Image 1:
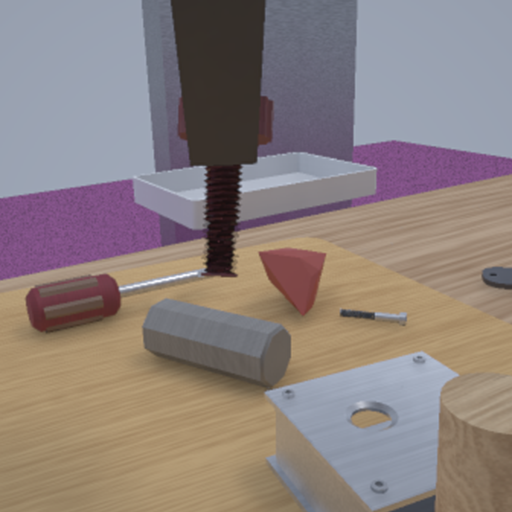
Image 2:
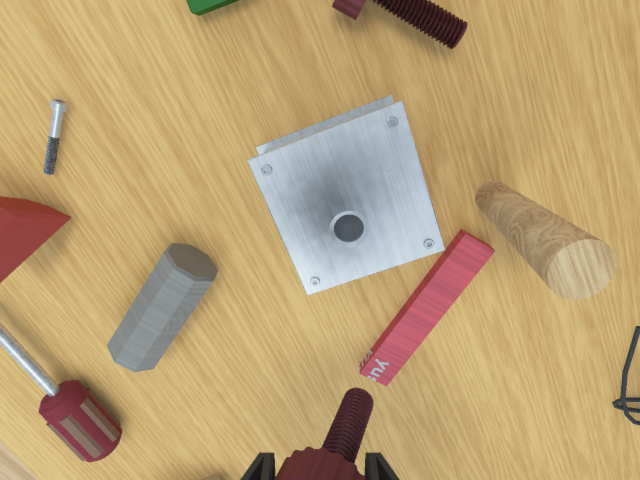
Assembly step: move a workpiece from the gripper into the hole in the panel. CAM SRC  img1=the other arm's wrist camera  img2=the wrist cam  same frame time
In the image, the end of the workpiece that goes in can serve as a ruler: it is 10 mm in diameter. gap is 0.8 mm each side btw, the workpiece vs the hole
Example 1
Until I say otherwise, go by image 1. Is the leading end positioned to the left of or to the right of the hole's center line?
Left

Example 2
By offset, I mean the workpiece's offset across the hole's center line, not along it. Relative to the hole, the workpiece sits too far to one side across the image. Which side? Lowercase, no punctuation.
left

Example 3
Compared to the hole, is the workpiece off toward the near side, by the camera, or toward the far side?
Toward the near side, 7.0 mm.

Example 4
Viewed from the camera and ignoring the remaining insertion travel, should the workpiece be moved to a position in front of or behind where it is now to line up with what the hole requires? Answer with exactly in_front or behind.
behind

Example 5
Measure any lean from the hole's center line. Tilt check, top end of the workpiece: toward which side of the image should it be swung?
Left

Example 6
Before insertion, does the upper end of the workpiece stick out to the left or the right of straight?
right

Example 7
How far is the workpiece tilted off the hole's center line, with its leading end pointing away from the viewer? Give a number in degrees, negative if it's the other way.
-19
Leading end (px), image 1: (219, 276)
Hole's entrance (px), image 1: (371, 415)
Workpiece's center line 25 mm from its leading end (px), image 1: (223, 177)
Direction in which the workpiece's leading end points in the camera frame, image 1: [-0.04, 1.00, 0.03]
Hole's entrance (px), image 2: (349, 229)
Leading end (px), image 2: (359, 400)
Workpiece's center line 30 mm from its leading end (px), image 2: (331, 472)
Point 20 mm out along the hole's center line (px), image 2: (352, 251)
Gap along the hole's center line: 44.8 mm
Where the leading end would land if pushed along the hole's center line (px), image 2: (350, 321)
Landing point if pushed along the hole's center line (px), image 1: (226, 426)
